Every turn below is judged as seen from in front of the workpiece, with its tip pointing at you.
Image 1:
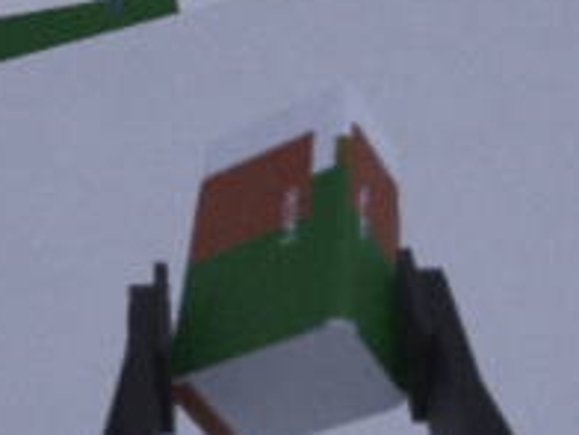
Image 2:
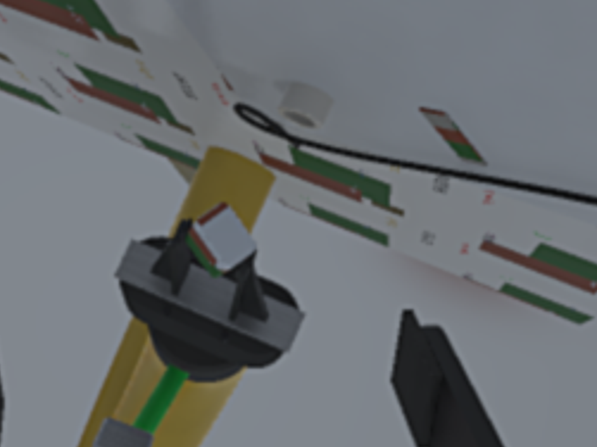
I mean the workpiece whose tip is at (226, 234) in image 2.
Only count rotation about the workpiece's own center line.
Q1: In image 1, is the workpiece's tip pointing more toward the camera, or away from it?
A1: Away

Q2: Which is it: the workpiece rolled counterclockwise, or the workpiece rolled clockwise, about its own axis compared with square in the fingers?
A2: Clockwise
